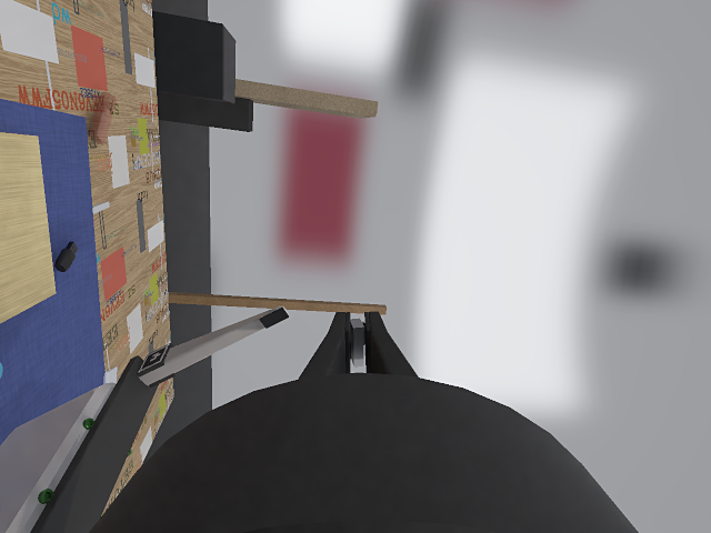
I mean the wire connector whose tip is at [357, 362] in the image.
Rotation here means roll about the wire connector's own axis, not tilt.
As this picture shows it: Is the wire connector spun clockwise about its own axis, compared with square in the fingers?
No
